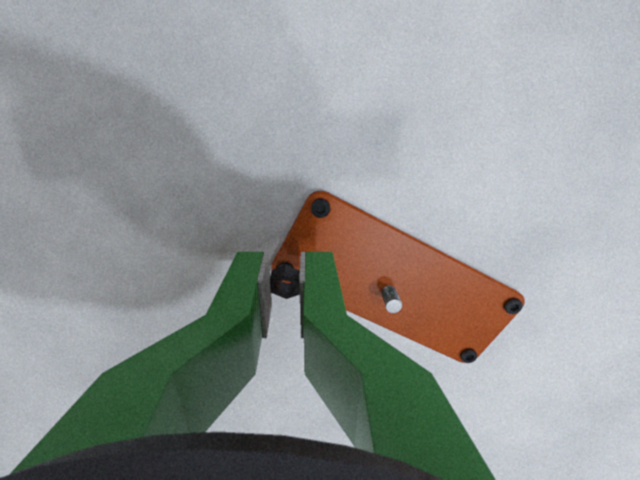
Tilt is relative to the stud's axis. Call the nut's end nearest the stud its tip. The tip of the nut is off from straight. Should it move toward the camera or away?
away
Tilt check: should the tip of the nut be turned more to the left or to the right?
left
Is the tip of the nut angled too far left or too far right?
Too far right
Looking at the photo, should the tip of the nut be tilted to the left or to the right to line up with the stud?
To the left.
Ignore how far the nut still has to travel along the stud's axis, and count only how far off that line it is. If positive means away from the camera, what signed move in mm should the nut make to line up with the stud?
+22.8 mm
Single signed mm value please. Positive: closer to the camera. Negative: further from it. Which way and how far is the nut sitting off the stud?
22.8
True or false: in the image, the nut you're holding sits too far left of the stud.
True
